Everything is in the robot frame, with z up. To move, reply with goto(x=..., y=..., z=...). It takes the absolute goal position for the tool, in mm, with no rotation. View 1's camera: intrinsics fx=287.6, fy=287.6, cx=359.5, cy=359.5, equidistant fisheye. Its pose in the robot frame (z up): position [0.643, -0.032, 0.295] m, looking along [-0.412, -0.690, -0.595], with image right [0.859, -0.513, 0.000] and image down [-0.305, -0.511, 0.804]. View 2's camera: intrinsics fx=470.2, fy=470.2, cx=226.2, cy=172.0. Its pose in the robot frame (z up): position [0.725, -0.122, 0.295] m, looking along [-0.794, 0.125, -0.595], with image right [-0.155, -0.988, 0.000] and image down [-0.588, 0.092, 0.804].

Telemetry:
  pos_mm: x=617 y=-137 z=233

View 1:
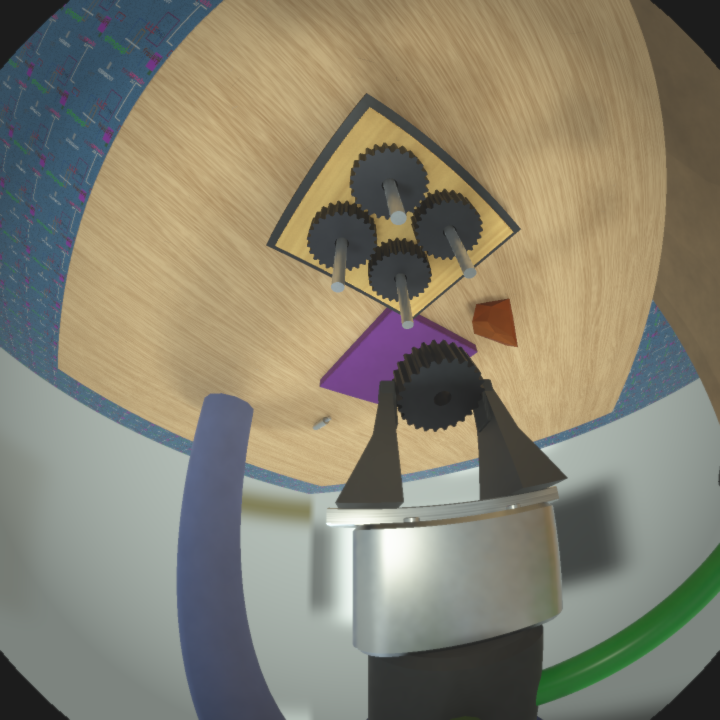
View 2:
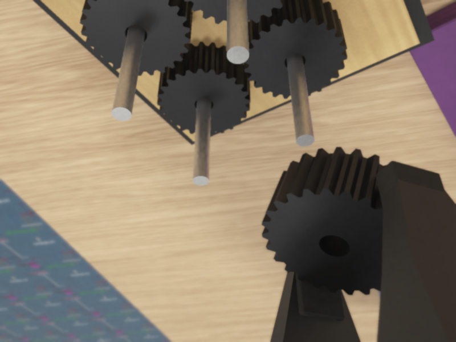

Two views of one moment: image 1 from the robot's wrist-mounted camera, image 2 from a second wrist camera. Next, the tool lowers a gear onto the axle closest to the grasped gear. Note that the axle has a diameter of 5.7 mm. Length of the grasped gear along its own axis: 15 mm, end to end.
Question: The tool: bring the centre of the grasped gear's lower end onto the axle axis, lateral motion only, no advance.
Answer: goto(x=611, y=-129, z=233)
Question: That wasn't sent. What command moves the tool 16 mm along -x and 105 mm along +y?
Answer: goto(x=601, y=-32, z=233)
